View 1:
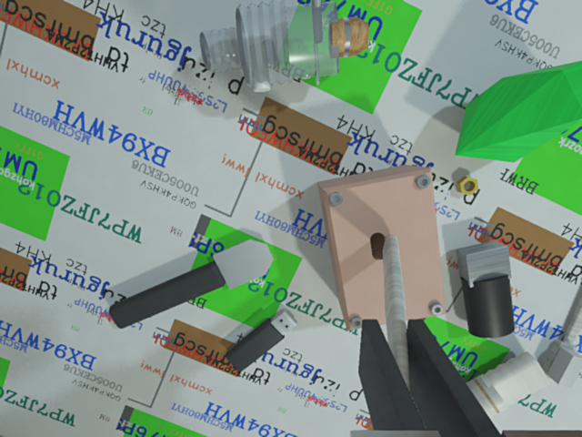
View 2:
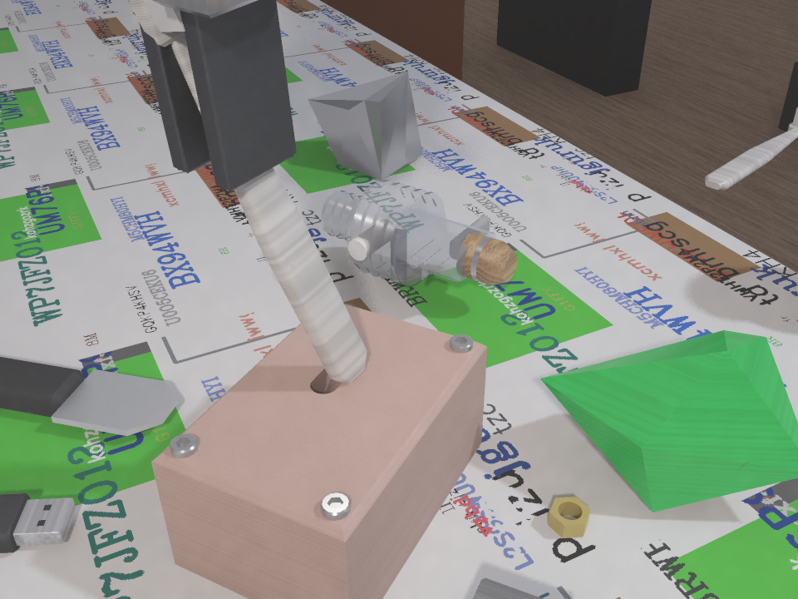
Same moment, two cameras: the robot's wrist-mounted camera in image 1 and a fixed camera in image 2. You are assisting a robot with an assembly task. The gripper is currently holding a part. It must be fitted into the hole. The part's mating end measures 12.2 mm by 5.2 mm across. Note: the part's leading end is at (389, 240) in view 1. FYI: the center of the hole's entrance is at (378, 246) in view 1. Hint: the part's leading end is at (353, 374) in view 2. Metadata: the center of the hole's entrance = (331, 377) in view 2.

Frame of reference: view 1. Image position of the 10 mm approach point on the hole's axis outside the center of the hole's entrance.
(384, 252)

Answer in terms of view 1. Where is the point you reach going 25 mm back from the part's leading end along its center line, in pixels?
(391, 270)

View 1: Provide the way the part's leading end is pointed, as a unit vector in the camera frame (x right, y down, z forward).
[0.24, -0.43, 0.87]

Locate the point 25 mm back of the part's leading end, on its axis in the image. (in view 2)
(315, 300)

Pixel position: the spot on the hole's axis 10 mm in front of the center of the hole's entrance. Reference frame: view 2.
(329, 345)

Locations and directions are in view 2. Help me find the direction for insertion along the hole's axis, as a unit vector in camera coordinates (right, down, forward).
[0.00, 0.84, 0.55]

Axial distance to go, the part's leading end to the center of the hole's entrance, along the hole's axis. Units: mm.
1.2 mm

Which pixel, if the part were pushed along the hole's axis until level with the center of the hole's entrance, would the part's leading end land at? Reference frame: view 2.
(353, 378)

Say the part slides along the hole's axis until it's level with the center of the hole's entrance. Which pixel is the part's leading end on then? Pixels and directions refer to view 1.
(388, 240)

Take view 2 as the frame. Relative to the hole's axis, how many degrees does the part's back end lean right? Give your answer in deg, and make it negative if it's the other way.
-19

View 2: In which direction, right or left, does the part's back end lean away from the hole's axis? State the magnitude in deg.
19° left

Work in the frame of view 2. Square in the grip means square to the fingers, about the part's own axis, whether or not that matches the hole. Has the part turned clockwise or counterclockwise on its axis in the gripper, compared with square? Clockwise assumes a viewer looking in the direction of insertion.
clockwise

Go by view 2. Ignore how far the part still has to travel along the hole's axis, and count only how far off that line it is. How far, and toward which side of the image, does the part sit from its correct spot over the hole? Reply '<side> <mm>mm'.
right 5.7mm

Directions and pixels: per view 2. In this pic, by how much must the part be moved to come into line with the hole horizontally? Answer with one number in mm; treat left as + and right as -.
+5.7 mm

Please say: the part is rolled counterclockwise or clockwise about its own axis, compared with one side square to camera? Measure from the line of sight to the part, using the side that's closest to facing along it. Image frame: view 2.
counterclockwise

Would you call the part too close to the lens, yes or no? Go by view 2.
Yes

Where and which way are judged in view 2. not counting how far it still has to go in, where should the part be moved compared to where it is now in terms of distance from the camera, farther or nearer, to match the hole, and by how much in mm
farther, 1.0 mm

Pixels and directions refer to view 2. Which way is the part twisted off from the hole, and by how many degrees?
Clockwise, 16°

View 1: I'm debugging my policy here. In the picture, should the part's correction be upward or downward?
Downward

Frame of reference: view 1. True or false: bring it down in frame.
True
